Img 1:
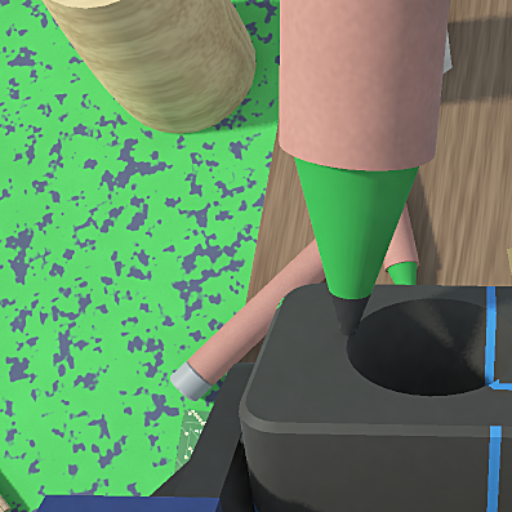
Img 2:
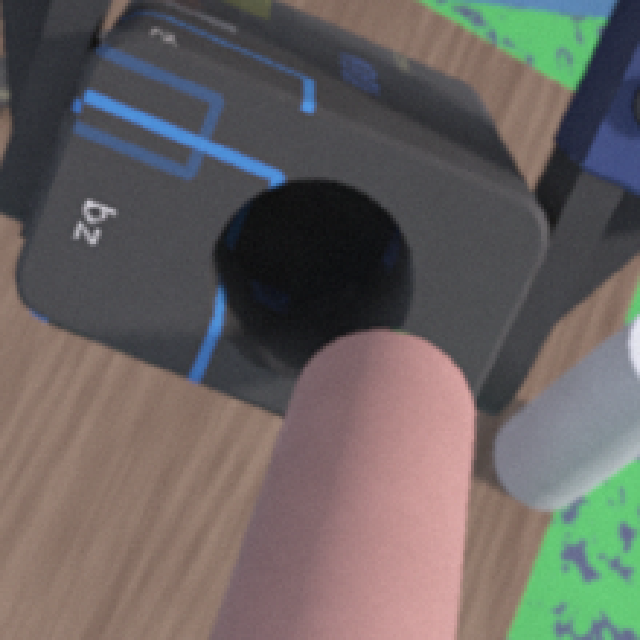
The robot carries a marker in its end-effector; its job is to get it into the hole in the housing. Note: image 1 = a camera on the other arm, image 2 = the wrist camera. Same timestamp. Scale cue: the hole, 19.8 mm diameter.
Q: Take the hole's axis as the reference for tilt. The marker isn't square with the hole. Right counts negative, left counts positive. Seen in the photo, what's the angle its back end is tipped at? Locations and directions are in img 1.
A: -6°
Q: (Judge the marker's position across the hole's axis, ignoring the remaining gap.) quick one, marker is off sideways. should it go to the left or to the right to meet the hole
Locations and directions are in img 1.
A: to the right
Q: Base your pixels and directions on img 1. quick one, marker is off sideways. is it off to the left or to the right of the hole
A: to the left
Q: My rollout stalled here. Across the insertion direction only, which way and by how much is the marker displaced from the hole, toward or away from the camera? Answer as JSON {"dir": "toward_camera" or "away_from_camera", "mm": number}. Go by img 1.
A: {"dir": "away_from_camera", "mm": 3}
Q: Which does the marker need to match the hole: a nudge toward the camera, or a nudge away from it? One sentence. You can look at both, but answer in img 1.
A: It needs a nudge toward the camera.
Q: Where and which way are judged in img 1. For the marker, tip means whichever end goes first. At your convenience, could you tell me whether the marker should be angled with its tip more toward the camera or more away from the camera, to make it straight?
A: Away
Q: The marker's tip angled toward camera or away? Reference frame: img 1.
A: toward
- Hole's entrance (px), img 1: [433, 342]
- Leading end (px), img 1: [348, 332]
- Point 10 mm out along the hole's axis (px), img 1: [433, 265]
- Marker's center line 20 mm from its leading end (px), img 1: [357, 164]
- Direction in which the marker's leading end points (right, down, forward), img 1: [-0.11, 0.89, 0.44]
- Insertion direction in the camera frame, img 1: [-0.01, 0.85, 0.52]
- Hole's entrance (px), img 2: [311, 282]
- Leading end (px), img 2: [399, 335]
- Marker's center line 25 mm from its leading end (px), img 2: [378, 432]
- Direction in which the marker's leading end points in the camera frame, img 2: [0.13, -0.46, 0.88]
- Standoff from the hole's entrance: 0 mm
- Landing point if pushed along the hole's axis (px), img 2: [399, 334]
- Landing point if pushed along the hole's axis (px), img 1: [348, 334]
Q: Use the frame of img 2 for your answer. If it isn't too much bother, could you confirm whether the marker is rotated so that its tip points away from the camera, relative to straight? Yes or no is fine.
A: No
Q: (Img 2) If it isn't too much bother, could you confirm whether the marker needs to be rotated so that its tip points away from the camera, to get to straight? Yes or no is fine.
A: Yes
